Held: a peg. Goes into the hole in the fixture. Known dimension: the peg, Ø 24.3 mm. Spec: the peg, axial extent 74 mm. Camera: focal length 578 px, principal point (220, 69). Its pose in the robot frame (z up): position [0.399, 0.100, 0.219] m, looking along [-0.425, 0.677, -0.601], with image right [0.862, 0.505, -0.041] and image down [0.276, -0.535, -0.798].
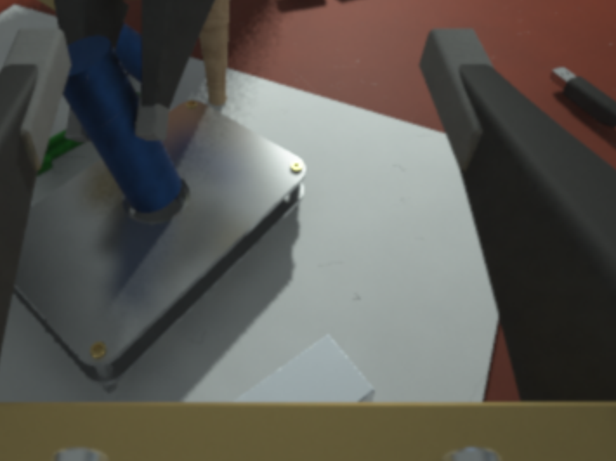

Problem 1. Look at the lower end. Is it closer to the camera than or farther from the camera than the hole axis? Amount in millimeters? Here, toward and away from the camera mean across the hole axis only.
0 mm

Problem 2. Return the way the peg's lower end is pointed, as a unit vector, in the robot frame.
[0.25, 0.11, -0.96]

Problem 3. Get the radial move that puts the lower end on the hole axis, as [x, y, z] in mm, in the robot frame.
[0.4, -0.2, 0.0]

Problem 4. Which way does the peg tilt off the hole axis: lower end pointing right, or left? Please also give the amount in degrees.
Right, 15°

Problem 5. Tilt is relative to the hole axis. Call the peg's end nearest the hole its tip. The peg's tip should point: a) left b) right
a

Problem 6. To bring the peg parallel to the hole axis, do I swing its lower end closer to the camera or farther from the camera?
Farther

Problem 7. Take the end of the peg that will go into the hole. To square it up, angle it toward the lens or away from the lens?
Away from the lens

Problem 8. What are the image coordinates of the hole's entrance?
(156, 196)

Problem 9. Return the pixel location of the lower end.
(154, 190)

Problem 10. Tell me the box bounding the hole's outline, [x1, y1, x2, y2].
[126, 174, 185, 220]

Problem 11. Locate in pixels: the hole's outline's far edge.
(152, 175)

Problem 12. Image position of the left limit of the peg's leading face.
(128, 200)

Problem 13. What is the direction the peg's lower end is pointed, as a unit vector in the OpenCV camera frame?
[0.31, 0.78, 0.55]

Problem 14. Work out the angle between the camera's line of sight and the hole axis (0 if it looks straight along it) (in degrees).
41°

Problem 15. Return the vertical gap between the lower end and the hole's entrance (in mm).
3 mm

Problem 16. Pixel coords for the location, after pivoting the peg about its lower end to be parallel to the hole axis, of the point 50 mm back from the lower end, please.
(140, 101)

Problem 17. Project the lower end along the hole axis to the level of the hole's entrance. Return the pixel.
(155, 195)

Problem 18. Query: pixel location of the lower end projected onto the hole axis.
(155, 191)
